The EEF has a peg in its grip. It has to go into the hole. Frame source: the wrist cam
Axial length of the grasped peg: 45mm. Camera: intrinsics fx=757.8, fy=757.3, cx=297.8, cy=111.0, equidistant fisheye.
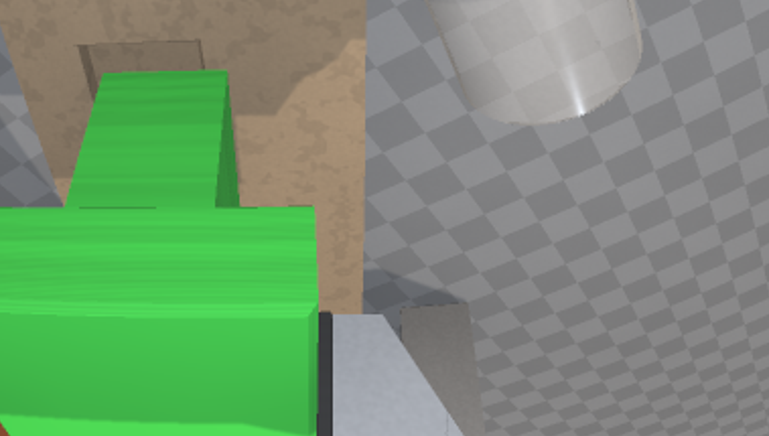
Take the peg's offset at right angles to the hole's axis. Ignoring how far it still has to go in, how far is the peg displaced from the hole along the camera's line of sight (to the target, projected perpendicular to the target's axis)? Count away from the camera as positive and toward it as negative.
+0.7 mm
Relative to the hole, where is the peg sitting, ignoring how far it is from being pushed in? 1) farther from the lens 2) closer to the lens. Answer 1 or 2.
1
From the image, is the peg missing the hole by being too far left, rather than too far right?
No
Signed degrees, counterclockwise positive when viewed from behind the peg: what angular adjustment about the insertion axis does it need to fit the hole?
+2
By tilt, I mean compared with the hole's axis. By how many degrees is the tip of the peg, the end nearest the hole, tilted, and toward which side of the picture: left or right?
2° to the left
